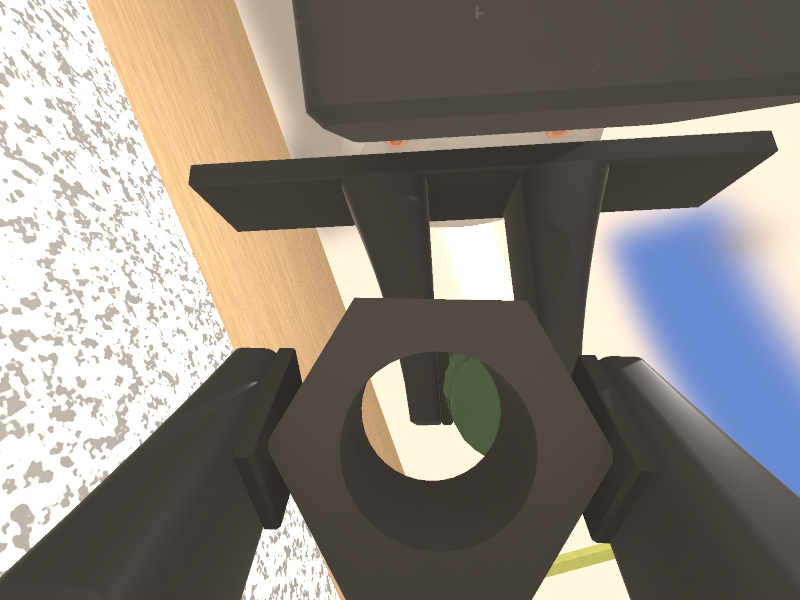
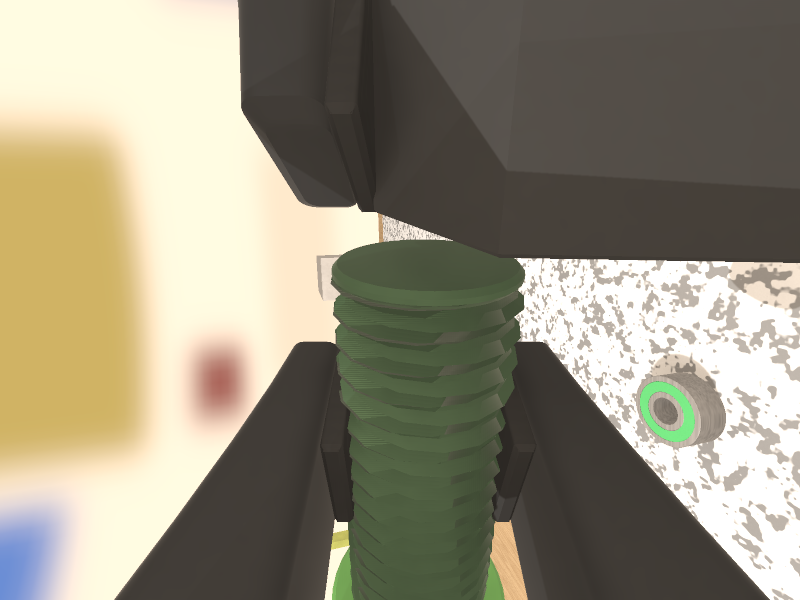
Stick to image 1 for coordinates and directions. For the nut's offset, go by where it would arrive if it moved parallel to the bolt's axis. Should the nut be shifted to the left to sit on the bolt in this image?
No
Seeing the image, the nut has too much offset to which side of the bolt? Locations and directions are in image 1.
The left
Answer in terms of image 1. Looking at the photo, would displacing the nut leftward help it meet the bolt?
No
